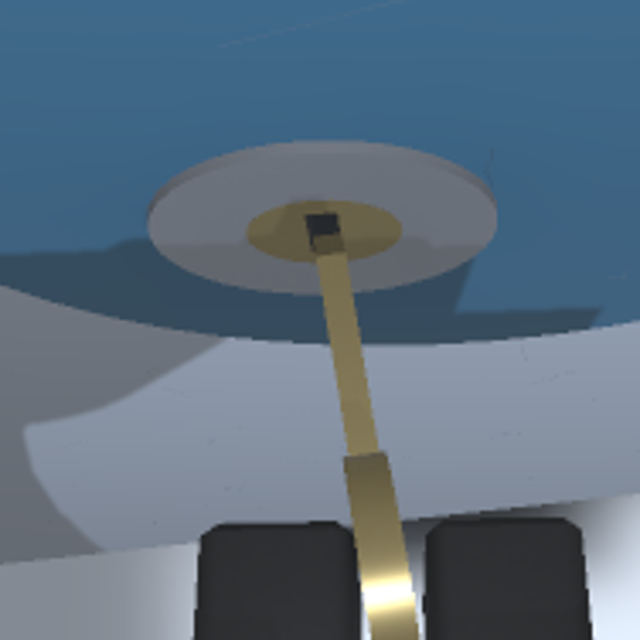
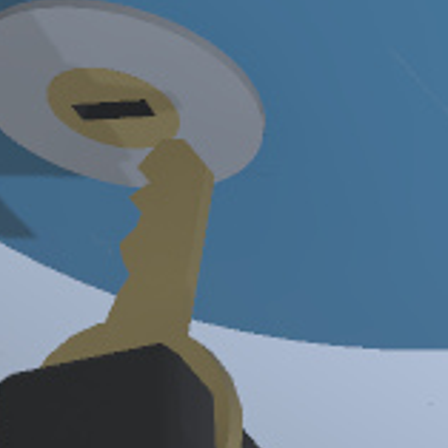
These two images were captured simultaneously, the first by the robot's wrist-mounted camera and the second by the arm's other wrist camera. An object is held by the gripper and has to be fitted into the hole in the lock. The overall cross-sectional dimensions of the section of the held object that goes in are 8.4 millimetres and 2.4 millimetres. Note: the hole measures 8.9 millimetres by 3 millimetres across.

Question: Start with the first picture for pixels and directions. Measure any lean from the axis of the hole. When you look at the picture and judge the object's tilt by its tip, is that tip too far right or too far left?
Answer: The tip is too far left.
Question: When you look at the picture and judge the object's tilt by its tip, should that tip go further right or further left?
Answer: The tip should go further right.
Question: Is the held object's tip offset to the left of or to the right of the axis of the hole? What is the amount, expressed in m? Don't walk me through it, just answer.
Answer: 0.000 m
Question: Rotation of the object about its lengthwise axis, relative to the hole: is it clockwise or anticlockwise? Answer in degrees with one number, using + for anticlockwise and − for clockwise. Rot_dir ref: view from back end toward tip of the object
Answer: -1
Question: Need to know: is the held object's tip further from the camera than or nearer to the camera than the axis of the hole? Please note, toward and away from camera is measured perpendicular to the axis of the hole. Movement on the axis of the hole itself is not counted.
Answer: nearer
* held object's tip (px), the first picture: [327, 240]
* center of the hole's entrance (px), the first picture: [324, 233]
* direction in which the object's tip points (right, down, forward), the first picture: [-0.17, -0.96, 0.21]
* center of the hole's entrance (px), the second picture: [113, 110]
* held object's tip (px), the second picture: [176, 144]
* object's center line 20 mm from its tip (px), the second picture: [143, 333]
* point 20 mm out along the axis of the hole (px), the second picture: [65, 279]
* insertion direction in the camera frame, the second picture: [0.22, -0.91, 0.34]
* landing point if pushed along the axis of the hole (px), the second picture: [185, 109]
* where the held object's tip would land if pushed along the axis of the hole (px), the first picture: [326, 195]
